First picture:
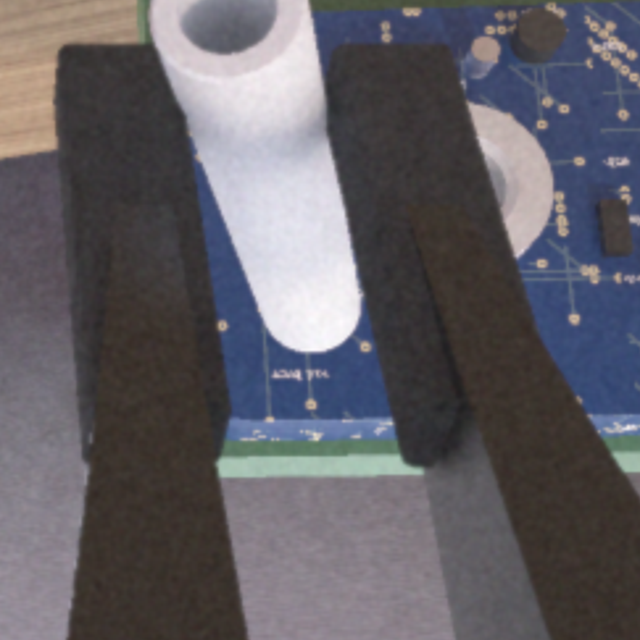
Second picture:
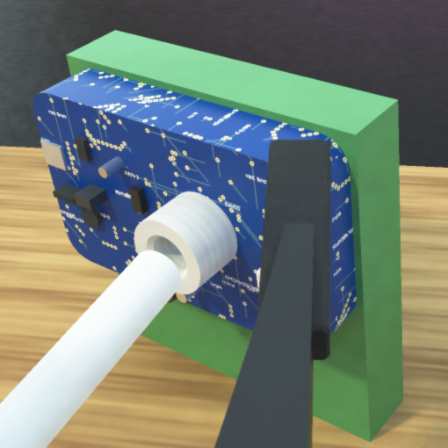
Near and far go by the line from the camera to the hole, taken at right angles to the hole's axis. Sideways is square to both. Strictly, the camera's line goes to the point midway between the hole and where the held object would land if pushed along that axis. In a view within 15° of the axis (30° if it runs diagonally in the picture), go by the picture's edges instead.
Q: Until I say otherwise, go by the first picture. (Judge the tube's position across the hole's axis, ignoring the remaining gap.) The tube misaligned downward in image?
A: Yes
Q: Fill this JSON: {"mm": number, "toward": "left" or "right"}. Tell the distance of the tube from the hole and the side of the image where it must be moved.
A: {"mm": 26.7, "toward": "right"}
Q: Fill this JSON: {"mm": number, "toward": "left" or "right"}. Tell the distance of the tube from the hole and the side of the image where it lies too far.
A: {"mm": 26.7, "toward": "left"}
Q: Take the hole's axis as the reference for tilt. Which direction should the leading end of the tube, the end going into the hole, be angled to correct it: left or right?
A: left
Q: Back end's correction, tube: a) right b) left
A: a
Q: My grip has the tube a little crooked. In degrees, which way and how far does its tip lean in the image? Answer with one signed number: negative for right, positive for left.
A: -11°
